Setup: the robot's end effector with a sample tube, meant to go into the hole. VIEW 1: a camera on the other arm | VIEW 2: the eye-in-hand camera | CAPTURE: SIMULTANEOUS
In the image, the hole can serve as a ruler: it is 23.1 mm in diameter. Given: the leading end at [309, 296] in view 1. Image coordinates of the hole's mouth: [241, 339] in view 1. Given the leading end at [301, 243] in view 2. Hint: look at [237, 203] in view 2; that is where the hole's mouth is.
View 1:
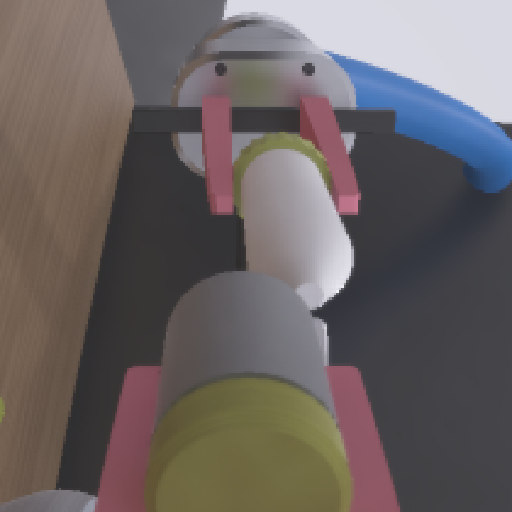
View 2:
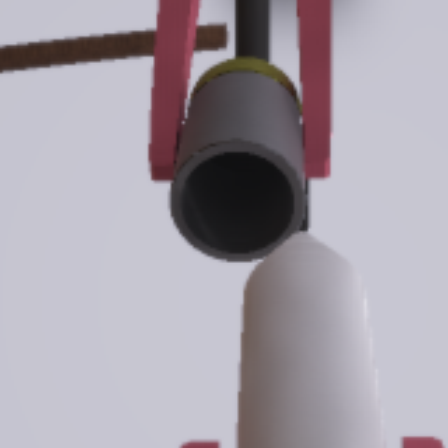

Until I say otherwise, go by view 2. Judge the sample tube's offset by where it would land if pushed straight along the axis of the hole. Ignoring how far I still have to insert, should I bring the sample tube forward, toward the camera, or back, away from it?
I should bring it forward.
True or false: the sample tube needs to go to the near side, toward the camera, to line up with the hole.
True
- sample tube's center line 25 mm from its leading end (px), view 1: [298, 252]
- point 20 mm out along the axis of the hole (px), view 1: [239, 298]
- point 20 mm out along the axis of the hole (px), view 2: [233, 254]
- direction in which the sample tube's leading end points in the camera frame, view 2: [-0.02, -0.54, 0.84]
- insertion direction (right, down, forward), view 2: [-0.02, -0.54, 0.84]
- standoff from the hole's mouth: 5 mm
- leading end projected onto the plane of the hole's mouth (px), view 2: [301, 232]
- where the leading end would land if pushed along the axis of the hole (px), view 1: [311, 306]
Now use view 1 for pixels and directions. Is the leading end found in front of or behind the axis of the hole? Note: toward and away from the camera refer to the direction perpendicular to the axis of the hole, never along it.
in front
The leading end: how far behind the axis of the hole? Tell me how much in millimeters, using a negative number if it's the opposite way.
-5
